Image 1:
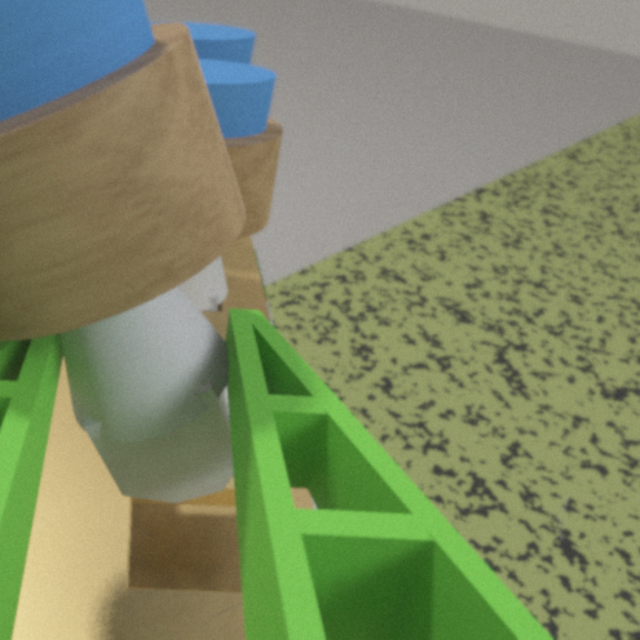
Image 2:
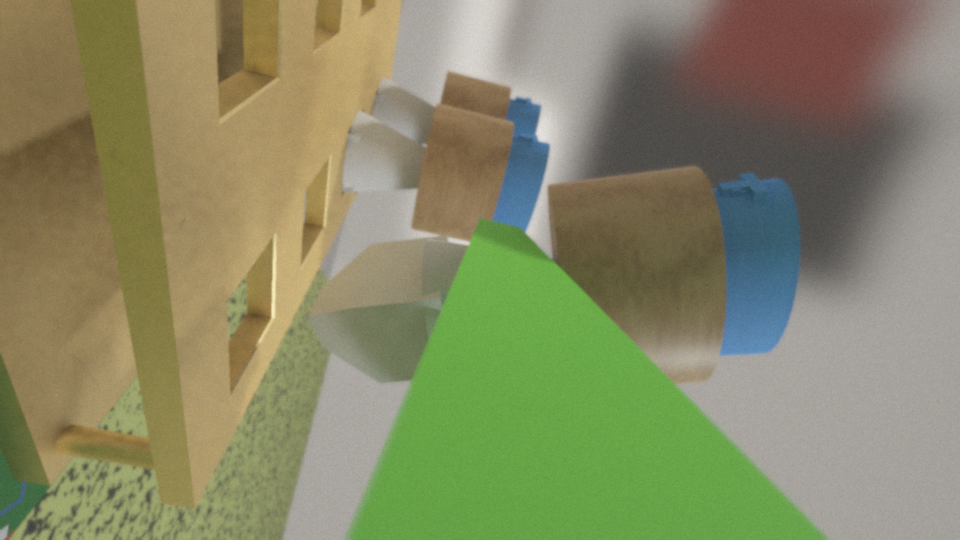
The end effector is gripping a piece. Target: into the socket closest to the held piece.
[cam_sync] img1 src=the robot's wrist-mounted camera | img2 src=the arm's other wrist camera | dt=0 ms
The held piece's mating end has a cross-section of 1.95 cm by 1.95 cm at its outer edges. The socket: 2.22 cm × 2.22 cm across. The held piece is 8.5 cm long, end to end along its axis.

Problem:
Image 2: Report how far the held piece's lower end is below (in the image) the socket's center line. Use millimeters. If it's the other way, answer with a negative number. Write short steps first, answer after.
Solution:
Tip at [321, 317], socket at [254, 311]
Gap along the axis ≈ 12.3 mm
Pushed straight in, it lands at [258, 305]
Its miss has a component of 6.8 px toward the top of the picture
Scale that way ≈ 5.2 px/mm
Offset = 6.8 / 5.2 = 1.3 mm
=> -1.3
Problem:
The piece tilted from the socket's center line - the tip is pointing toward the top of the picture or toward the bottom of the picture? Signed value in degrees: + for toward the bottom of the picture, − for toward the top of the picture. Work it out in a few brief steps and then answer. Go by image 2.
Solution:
Tip at [321, 317]
50 mm back along its center line: [573, 291]
If it were straight, that would be at [560, 366]
The difference has a component of 70.5 px toward the top of the picture
At about 5.02 px/mm, that's 70.5 / 5.02 = 14.0 mm
Its back end leans asin(14.0 / 50) = 16° that way, so its tip points toward the bottom of the picture
=> 16
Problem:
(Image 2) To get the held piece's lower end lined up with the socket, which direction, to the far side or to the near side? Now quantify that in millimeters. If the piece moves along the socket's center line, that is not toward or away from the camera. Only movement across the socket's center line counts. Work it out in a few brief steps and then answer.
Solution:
Image 2: tip at [321, 317], socket at [254, 311]
Image 1: tip at [197, 478], socket at [191, 533]
Let g be the gap along the axis, d the offset away from image 2's camera, and s the offset downward in image 2
s ≈ -1.3 mm
In image 2 it looks 12.3 mm out along the axis: 0.96 g + 0.27 d = 12.3
In image 1 it looks -0.1 mm across the axis (right is positive): 0.57 d + 0.83 s = -0.1
Solving: g = 12.3 mm, d = 1.7 mm
=> 1.7 mm to the near side
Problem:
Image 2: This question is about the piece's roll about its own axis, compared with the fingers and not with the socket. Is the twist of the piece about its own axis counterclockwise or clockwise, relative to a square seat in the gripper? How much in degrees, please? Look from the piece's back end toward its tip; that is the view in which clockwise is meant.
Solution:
4 deg counterclockwise
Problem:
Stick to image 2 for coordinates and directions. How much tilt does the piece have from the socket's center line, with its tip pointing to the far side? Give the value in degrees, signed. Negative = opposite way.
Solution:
16
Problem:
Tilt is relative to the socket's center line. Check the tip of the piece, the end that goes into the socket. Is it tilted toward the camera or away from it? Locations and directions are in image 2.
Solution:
Away from it
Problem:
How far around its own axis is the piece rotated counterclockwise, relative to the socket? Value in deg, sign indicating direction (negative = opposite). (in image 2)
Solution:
3
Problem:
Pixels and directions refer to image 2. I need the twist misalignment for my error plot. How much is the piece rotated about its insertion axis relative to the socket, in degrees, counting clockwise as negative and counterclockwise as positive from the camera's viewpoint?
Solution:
3°
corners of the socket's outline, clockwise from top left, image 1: [132, 482], [245, 487], [259, 591], [128, 586]
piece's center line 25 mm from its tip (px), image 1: [149, 374]
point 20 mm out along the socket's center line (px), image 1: [201, 456]
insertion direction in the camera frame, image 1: [-0.04, 0.83, 0.55]
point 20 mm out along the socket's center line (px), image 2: [357, 332]
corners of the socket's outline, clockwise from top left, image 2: [275, 234], [273, 317], [231, 393], [227, 302]
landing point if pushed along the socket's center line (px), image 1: [192, 523]
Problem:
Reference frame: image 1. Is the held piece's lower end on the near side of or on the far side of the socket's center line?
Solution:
far side
